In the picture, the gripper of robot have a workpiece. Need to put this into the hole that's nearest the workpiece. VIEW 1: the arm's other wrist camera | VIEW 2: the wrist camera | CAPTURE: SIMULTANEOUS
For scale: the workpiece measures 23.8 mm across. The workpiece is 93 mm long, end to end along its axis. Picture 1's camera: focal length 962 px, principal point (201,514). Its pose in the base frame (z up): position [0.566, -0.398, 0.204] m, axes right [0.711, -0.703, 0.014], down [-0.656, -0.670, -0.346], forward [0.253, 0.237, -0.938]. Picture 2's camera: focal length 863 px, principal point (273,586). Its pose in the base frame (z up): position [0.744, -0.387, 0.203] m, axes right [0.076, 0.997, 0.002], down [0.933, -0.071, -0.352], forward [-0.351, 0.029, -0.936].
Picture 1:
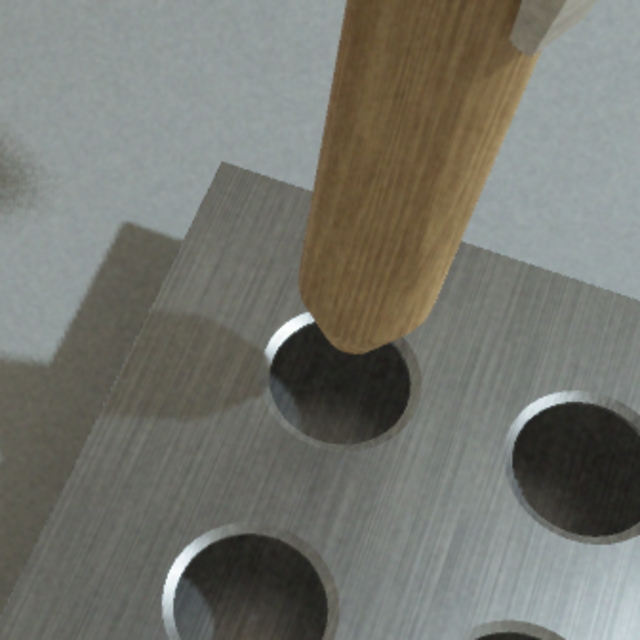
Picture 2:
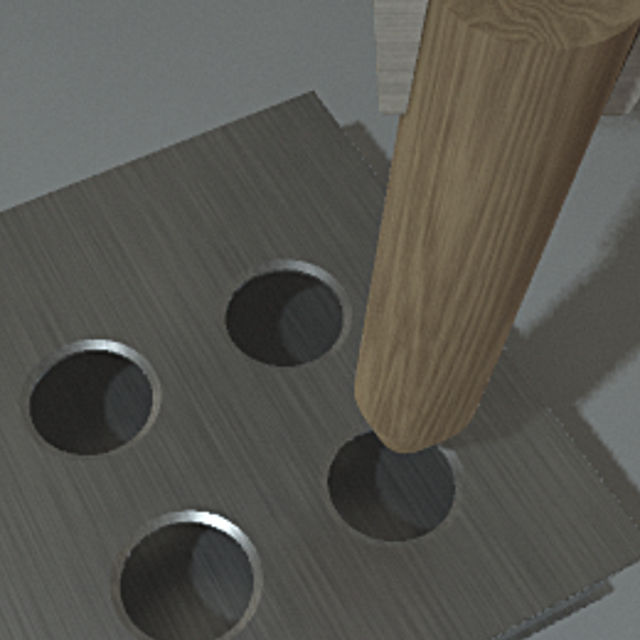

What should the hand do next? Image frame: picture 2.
It's lined up and straight, so push it straight in.
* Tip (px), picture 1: (354,326)
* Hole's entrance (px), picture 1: (340,377)
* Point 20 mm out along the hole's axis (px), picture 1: (356,326)
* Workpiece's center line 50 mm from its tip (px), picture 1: (412,131)
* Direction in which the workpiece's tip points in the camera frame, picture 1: [-0.01, 0.35, 0.94]
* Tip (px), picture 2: (405,428)
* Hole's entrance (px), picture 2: (392,480)
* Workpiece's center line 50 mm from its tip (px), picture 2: (455,256)
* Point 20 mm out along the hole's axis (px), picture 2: (405,435)
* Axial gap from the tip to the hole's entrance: 21.0 mm
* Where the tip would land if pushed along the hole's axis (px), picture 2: (391,476)
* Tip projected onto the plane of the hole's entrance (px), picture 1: (337,380)
